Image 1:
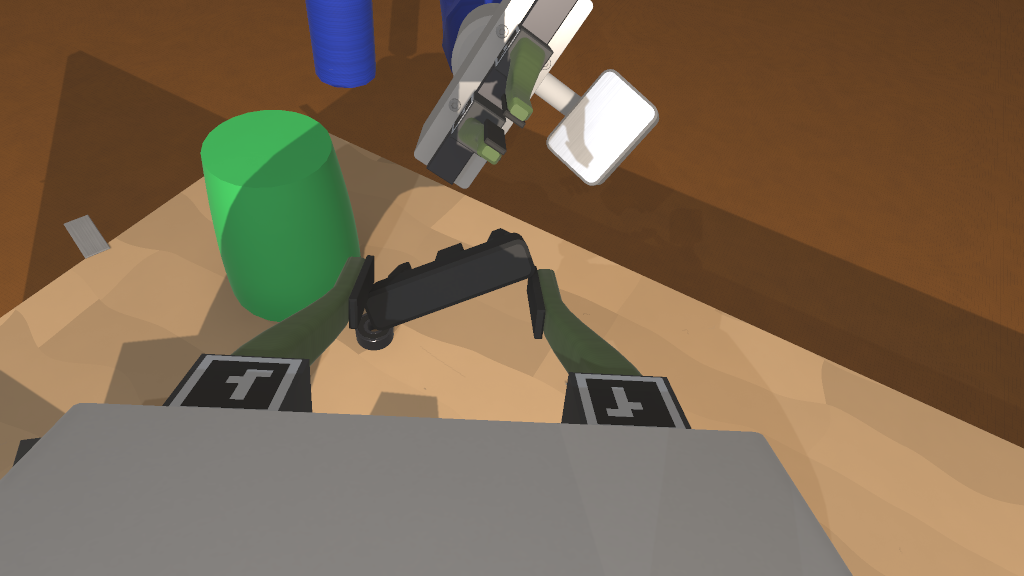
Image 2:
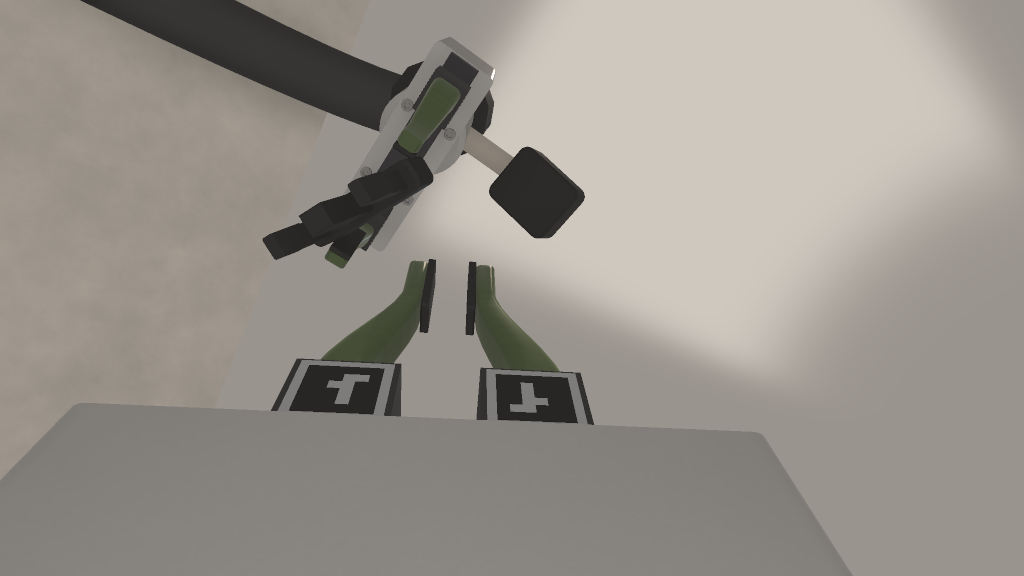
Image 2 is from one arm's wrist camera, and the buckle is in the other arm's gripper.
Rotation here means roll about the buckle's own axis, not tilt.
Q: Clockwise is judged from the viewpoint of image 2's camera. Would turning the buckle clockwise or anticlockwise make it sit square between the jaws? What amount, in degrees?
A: 24° anticlockwise

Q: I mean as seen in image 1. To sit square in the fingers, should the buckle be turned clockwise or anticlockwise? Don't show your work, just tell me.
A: Clockwise
